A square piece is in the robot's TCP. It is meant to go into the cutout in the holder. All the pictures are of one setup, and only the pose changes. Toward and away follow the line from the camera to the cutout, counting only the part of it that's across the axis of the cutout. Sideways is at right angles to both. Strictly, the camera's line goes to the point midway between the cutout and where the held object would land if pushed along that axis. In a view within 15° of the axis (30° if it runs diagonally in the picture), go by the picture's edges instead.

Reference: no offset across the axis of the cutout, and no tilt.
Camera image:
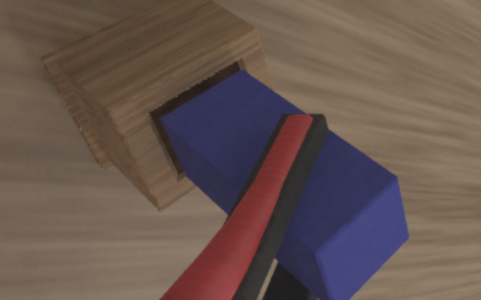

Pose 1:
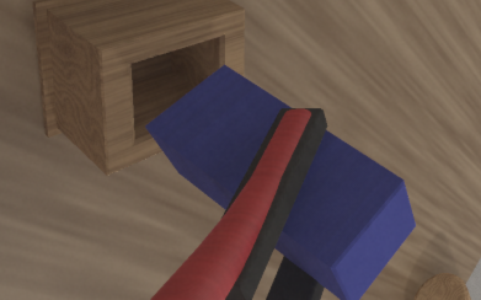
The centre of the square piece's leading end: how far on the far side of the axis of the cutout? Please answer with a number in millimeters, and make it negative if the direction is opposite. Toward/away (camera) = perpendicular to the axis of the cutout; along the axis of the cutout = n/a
-2
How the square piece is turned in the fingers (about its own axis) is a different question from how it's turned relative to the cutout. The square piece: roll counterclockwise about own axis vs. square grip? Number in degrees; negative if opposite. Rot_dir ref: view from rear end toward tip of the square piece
7.7
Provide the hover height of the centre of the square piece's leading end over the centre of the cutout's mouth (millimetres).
15

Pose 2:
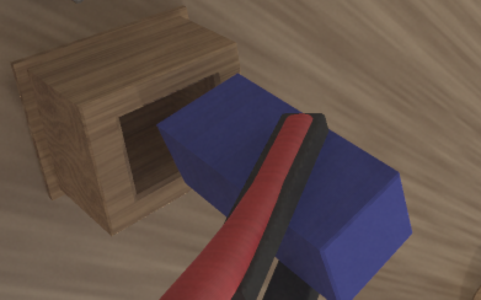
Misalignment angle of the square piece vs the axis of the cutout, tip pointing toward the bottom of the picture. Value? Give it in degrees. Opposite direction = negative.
-2.2
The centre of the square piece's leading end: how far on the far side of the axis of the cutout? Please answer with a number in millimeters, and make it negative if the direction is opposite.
3
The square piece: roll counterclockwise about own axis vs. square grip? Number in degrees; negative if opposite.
0.5
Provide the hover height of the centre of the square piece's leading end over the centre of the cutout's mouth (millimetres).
3

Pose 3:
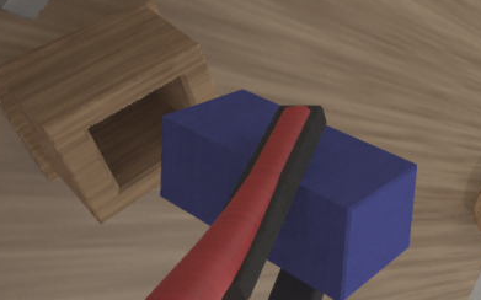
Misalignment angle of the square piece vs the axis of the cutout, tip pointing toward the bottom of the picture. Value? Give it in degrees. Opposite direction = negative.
8.2
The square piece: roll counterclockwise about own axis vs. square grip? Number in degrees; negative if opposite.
-22.1
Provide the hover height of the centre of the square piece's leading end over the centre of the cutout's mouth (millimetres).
17
